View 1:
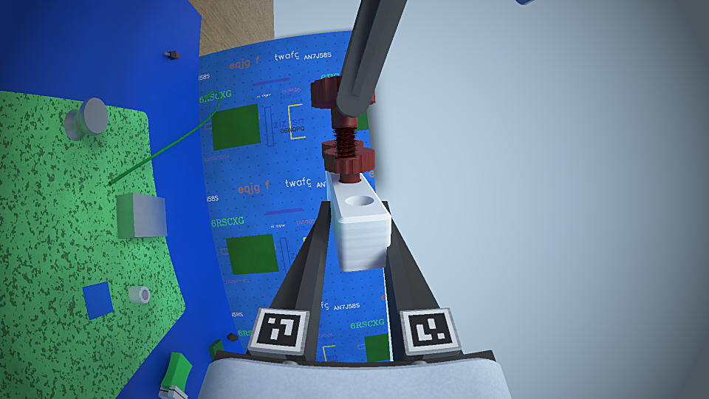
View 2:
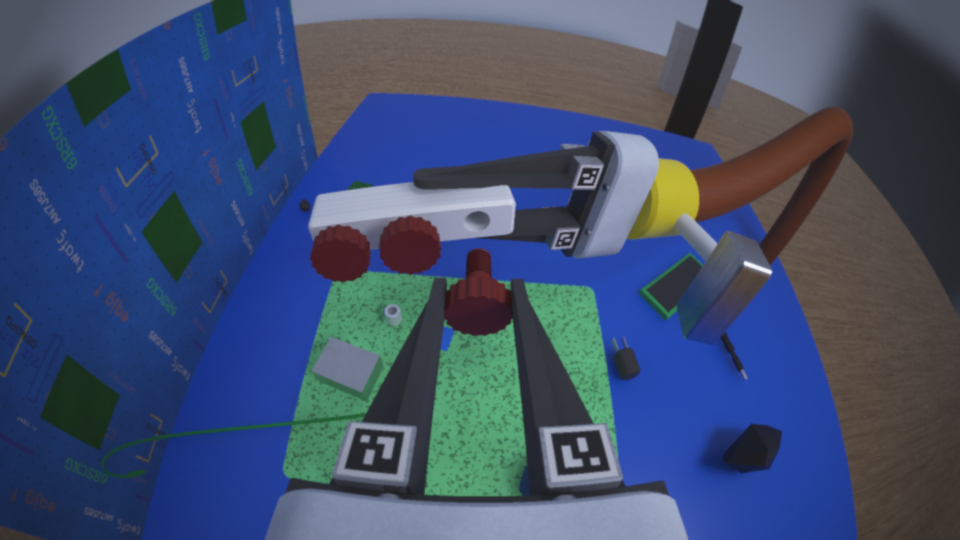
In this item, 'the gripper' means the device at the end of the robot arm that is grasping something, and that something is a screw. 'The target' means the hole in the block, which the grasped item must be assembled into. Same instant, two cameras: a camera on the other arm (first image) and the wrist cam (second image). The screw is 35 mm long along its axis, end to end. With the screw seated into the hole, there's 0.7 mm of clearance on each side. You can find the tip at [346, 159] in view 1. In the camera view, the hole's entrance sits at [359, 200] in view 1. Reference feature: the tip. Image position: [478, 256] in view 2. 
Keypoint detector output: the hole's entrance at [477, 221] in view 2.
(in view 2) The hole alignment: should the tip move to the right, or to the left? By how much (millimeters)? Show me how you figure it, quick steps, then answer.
Tip at [478, 256], hole at [477, 221]
Gap along the axis ≈ 19.3 mm
Pushed straight in, it lands at [472, 230]
Its miss has a component of 6.2 px to the left
Scale that way ≈ 1.98 px/mm
Offset = 6.2 / 1.98 = 3.1 mm
Answer: Right, 3.1 mm

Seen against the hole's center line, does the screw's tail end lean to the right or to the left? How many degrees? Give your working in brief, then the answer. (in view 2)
Tip at [478, 256]
30 mm back along its center line: [478, 307]
If it were straight, that would be at [490, 306]
The difference has a component of 11.9 px to the left
At about 2.39 px/mm, that's 11.9 / 2.39 = 5.0 mm
Its tail end leans asin(5.0 / 30) = 10° that way, so its tip points to the right
Answer: Left, 10°

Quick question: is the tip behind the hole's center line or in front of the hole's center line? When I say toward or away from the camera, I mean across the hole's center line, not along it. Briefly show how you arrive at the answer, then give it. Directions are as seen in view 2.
View 2: tip at [478, 256], hole at [477, 221]
View 1: tip at [346, 159], hole at [359, 200]
Let g be the gap along the axis, d the offset away from view 2's camera, and s the offset to the right in view 2
s ≈ -3.1 mm
In view 2 it looks 16.1 mm out along the axis: 0.65 g + 0.76 d + 0.01 s = 16.1
In view 1 it looks 18.5 mm out along the axis: 0.94 g - 0.12 d - 0.33 s = 18.5
Solving: g = 19.2 mm, d = 4.8 mm
Answer: Behind

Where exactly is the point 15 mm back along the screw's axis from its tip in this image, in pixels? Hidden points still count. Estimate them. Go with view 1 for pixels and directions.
[344, 126]

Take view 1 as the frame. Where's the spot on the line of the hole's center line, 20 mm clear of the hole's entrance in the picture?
[359, 158]

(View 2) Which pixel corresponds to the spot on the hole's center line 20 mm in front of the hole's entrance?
[483, 248]

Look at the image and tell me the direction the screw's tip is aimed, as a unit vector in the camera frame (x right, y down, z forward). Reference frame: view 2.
[0.00, -0.74, 0.68]

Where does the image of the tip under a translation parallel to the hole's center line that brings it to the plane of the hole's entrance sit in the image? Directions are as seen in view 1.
[347, 199]

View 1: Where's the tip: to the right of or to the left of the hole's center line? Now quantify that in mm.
Left, 5.5 mm

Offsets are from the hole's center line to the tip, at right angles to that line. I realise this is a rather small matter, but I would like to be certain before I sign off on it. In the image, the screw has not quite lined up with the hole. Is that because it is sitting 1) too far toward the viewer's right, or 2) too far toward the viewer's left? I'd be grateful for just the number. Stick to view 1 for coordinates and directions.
2
